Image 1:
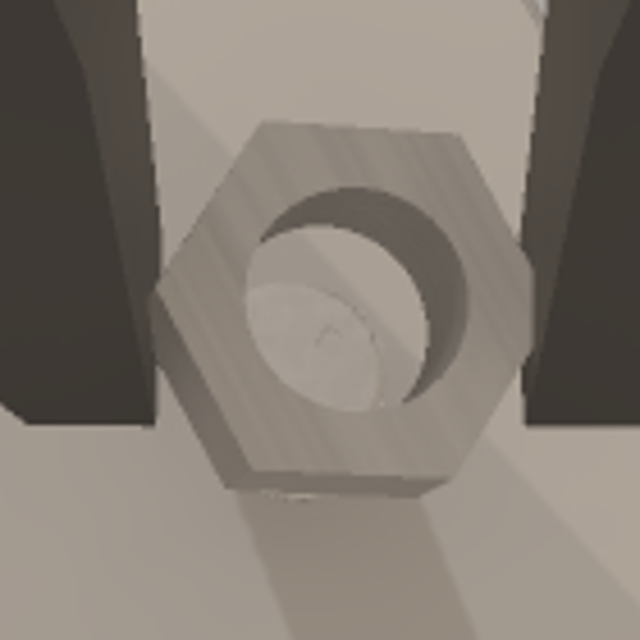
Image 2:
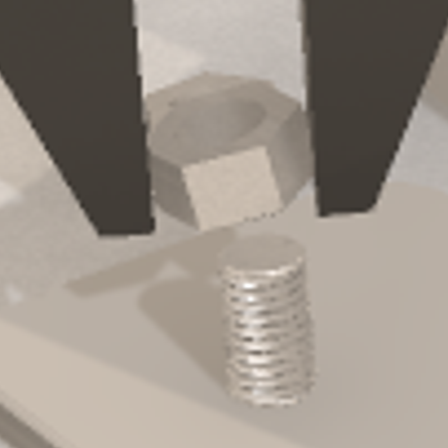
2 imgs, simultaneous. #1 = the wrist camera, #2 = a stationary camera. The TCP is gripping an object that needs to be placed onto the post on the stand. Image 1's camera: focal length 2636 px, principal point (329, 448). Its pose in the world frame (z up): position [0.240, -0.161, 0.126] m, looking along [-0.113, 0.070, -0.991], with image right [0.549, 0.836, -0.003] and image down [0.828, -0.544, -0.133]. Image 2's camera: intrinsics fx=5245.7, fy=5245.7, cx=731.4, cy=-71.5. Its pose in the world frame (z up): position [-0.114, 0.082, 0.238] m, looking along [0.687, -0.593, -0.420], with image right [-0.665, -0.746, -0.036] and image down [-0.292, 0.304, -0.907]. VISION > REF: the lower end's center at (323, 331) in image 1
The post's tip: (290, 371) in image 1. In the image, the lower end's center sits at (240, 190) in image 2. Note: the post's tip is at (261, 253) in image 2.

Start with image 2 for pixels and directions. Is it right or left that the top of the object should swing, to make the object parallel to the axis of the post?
right
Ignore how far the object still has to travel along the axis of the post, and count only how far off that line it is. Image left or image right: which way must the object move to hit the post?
Image right
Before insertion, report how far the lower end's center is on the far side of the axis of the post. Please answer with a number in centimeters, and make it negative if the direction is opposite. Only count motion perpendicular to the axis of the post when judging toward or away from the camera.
-0.05
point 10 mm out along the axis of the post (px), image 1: (285, 328)
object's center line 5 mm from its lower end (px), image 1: (348, 308)
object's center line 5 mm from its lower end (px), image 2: (225, 141)
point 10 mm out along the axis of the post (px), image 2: (253, 152)
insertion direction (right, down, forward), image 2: [0.04, 0.91, 0.42]
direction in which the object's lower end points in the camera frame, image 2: [0.23, 0.87, 0.43]
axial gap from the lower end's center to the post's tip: 0.67 cm
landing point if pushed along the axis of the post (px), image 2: (246, 257)
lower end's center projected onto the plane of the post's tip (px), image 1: (324, 359)
